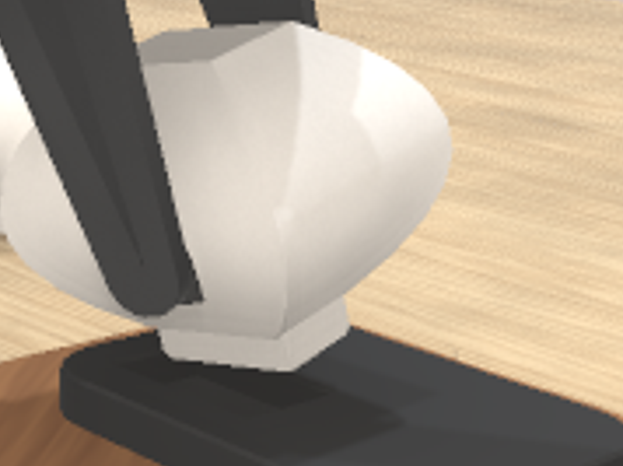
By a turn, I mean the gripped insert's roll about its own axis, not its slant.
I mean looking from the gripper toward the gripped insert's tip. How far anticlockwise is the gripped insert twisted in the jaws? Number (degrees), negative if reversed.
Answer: -10
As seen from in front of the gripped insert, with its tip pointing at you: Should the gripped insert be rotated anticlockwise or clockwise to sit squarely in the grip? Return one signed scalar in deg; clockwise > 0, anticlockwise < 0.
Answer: +10
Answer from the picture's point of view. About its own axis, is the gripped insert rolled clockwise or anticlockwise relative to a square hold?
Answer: Clockwise
